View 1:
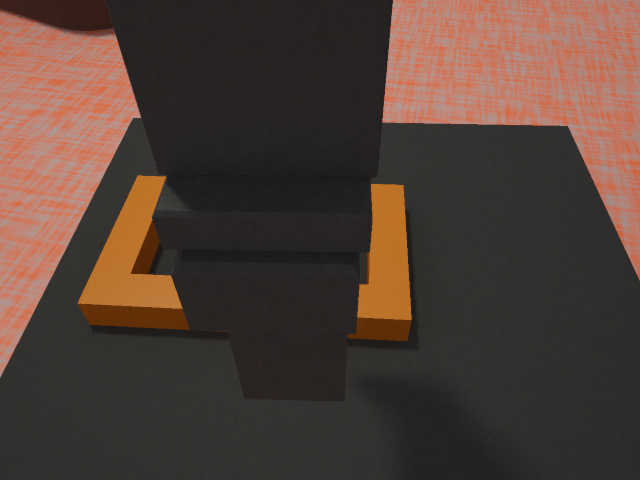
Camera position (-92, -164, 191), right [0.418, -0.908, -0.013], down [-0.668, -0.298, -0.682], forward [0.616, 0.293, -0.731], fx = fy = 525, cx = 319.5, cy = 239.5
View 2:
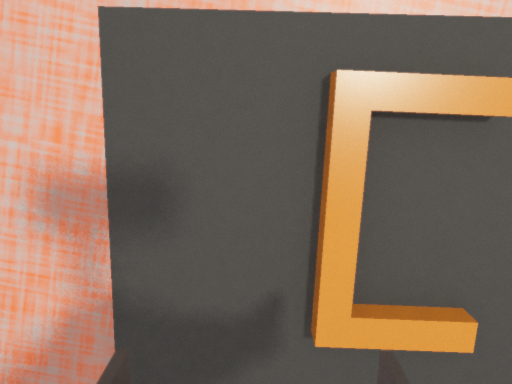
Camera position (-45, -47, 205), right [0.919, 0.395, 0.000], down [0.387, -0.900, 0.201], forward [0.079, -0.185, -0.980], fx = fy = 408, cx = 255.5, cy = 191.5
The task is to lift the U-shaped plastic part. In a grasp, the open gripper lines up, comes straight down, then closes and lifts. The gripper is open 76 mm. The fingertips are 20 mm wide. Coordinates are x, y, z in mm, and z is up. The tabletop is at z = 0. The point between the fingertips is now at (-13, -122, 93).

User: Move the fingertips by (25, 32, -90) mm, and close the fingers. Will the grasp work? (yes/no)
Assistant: yes

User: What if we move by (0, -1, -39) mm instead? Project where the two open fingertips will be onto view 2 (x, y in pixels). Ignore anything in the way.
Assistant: (159, 316) and (347, 318)

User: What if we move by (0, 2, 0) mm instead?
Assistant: (133, 371) and (379, 373)

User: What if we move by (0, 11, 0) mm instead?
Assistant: (143, 347) and (392, 349)

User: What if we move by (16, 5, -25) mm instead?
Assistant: (196, 336) and (401, 337)

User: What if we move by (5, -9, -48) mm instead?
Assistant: (168, 325) and (345, 326)

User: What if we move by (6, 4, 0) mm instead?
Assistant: (154, 374) and (400, 376)
